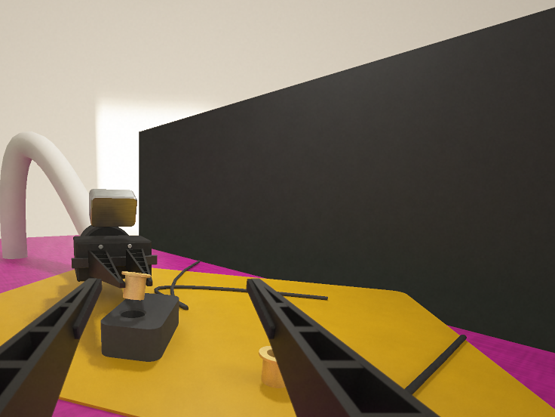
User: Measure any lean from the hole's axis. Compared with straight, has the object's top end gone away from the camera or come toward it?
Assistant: Away
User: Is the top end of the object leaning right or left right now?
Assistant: Right
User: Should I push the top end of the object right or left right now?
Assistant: Left
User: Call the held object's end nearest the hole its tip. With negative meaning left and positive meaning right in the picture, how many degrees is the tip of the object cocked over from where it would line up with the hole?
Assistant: -7°
